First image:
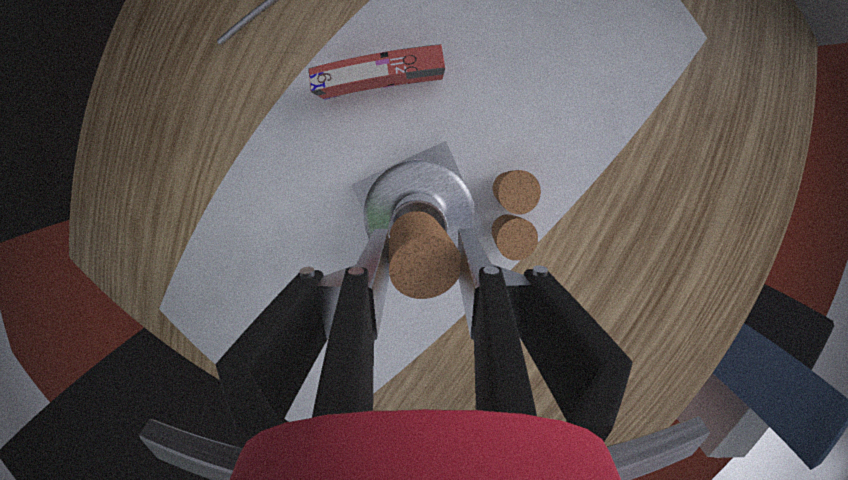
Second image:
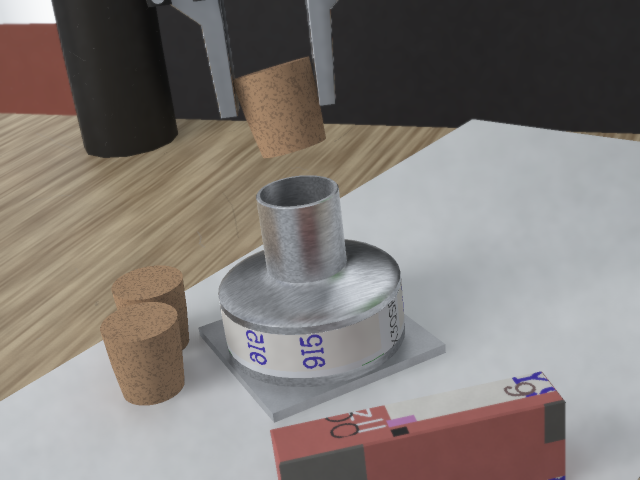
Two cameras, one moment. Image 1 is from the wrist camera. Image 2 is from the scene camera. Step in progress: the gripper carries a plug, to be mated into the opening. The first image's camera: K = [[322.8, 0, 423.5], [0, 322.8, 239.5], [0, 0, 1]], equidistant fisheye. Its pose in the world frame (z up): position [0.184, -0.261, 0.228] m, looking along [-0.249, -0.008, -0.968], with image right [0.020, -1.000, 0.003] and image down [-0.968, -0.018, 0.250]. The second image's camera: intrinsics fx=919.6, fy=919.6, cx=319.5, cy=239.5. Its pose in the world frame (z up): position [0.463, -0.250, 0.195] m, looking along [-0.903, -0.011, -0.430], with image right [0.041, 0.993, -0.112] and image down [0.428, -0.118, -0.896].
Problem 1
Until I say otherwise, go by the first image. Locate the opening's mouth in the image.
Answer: (418, 229)
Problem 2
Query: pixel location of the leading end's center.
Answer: (415, 235)
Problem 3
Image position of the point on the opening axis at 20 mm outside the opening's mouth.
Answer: (417, 239)
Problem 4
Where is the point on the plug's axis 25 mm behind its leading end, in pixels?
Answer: (424, 263)
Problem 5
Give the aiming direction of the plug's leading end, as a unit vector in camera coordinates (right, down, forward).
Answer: [-0.17, -0.45, 0.87]
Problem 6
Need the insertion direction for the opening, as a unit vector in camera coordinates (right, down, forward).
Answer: [0.00, -0.25, 0.97]
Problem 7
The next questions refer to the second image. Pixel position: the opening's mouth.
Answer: (297, 190)
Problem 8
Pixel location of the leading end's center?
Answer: (294, 147)
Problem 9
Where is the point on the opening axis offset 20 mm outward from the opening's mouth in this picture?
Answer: (290, 139)
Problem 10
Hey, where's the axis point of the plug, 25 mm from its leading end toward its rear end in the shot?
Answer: (273, 80)
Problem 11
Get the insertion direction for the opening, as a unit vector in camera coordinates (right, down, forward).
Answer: [0.11, 0.90, 0.43]
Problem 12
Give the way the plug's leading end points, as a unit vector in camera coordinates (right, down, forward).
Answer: [0.29, 0.93, 0.21]
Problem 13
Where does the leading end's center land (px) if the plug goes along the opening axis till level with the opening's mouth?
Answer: (300, 191)
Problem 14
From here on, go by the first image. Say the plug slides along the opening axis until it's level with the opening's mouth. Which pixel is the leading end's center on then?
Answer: (416, 227)
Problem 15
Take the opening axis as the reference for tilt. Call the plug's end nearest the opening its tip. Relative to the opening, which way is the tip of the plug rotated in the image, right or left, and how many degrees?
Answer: Left, 10 degrees
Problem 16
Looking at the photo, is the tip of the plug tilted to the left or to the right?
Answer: To the left.
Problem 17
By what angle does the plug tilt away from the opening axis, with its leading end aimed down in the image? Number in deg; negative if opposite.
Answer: -13
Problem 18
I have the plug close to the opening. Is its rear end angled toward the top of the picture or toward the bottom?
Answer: Bottom
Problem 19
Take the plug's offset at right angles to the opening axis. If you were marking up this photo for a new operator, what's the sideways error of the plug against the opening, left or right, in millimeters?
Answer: Left, 1 mm
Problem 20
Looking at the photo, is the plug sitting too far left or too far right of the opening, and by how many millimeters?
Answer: Too far left, 1 mm
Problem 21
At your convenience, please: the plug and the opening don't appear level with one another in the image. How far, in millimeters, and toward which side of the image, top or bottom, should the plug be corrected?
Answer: Toward the bottom, 1 mm
